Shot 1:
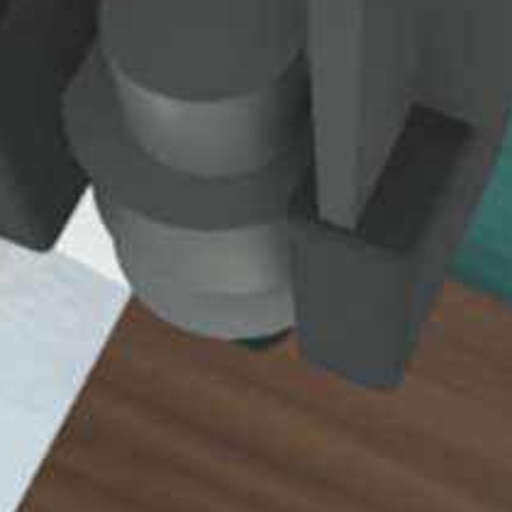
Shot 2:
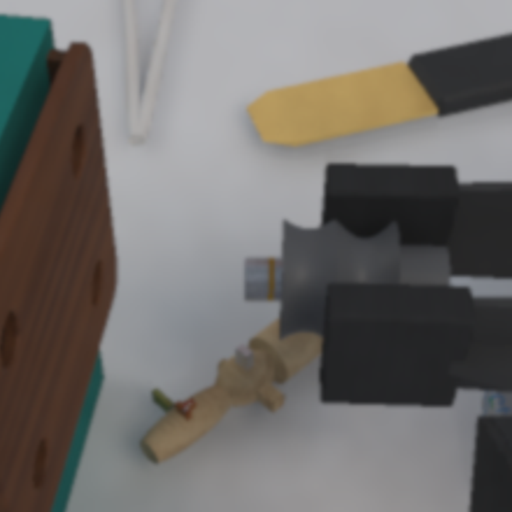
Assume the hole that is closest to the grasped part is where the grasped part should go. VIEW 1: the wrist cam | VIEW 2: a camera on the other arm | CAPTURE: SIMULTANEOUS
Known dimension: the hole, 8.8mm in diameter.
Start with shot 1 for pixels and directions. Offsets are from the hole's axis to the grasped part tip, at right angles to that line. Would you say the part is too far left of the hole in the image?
Yes

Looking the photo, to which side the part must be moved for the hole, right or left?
Right

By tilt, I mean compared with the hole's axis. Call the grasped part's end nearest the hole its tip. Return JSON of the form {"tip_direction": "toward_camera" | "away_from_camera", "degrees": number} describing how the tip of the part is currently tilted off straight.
{"tip_direction": "toward_camera", "degrees": 2}

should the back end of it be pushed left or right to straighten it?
right

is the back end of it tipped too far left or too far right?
left

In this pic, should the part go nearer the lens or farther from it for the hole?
Farther

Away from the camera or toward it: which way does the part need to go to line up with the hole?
away

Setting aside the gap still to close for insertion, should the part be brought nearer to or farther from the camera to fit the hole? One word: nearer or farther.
farther
